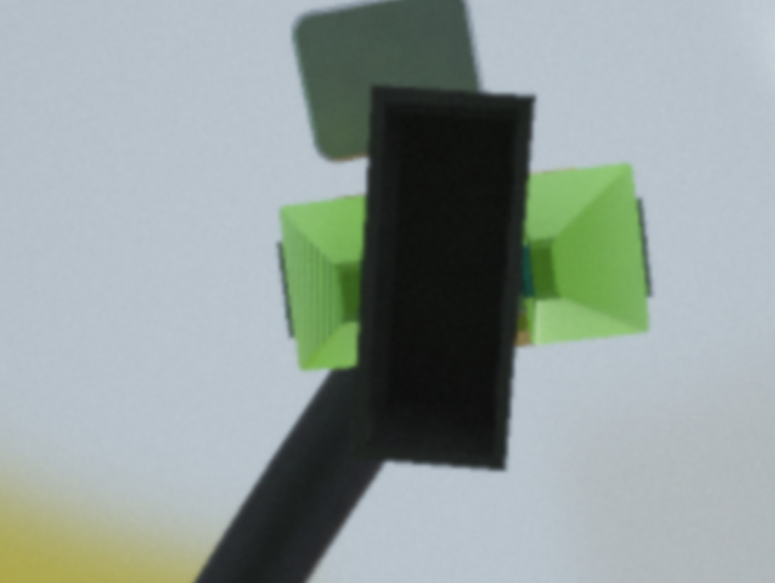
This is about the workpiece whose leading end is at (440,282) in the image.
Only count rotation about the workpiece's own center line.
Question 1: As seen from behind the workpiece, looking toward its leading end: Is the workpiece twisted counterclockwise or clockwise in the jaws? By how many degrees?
11° counterclockwise
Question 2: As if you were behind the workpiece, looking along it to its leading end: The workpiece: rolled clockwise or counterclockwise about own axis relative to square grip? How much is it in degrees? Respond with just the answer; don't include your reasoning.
11° counterclockwise
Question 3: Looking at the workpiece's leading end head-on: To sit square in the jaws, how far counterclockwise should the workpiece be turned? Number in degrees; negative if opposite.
11
